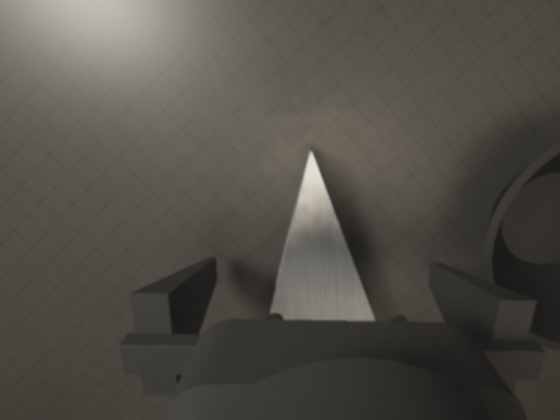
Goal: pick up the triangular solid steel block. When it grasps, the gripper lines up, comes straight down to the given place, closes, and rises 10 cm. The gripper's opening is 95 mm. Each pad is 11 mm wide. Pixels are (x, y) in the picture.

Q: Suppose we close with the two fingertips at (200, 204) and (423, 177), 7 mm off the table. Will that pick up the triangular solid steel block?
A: Yes.
